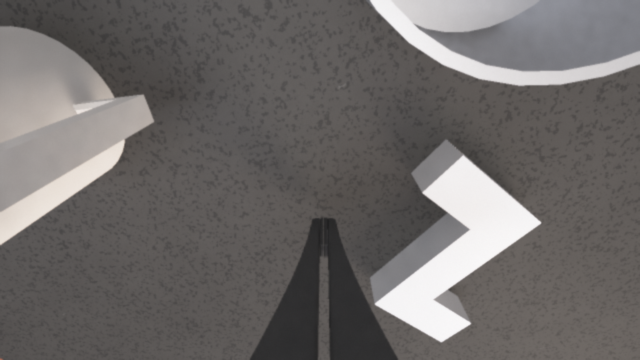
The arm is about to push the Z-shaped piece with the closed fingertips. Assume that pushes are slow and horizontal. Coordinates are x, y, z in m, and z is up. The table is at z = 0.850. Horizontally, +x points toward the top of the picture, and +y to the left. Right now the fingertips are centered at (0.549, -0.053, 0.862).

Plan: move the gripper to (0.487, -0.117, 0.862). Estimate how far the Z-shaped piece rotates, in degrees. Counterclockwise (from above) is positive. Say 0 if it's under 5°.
29

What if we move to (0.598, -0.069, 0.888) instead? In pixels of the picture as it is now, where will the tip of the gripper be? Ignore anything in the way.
(362, 164)

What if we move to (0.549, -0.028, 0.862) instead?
(279, 222)
